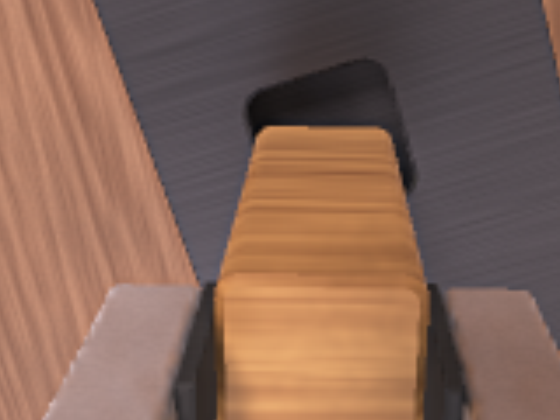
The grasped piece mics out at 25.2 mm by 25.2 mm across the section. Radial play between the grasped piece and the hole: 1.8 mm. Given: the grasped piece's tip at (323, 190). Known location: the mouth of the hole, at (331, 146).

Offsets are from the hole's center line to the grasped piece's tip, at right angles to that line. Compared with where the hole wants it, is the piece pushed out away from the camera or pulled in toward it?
Pushed out

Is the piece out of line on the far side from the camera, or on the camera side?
On the far side from the camera, 5.2 mm.

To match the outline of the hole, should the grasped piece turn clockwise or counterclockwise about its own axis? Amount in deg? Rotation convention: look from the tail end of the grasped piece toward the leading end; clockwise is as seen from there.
Counterclockwise, 17°

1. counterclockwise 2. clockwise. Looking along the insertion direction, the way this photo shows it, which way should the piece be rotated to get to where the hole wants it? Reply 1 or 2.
1

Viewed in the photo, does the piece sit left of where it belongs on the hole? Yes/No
Yes

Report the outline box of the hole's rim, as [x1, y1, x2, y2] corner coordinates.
[239, 56, 419, 230]

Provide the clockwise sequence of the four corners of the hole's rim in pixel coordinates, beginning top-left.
(239, 98), (381, 56), (419, 192), (283, 230)

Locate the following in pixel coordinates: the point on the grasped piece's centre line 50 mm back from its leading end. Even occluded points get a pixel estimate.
(322, 298)

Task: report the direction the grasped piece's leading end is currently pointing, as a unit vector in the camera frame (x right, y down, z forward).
[-0.01, -0.33, 0.94]

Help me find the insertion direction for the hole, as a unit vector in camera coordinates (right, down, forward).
[-0.03, -0.33, 0.94]

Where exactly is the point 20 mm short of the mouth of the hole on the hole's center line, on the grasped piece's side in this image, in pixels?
(333, 175)

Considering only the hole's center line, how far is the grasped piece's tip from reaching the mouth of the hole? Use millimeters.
Hard to tell from this far: roughly 2 to 23 mm. A closer look would settle it.

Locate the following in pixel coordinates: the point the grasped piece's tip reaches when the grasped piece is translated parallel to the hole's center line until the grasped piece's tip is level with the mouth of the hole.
(323, 171)
